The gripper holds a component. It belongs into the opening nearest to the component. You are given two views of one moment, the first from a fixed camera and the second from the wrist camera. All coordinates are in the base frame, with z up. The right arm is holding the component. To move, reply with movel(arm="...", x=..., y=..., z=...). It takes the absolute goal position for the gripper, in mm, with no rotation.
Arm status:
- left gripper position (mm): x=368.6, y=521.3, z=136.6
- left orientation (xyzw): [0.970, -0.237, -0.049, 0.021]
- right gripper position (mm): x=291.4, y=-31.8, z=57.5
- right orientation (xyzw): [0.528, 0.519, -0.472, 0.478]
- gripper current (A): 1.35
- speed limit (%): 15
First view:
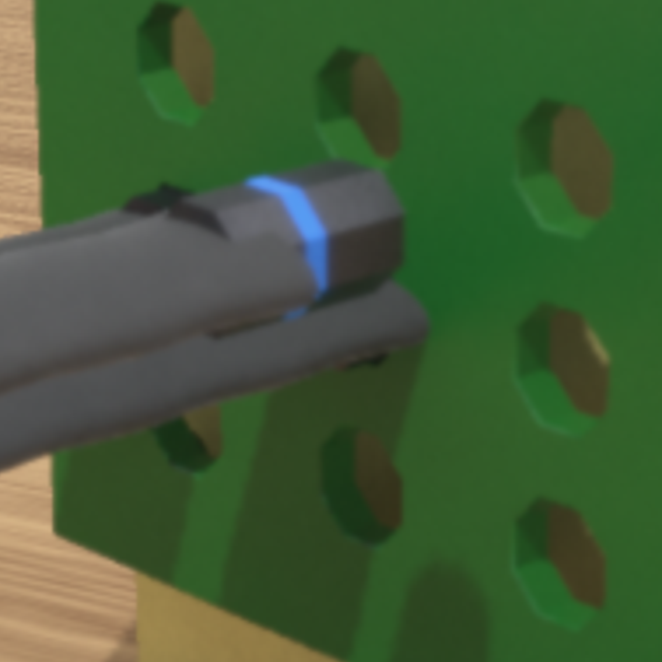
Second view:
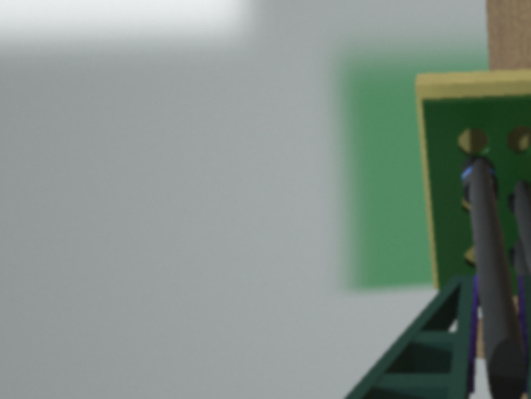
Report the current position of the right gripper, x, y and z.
x=291.4, y=-31.8, z=57.5

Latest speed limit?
15%
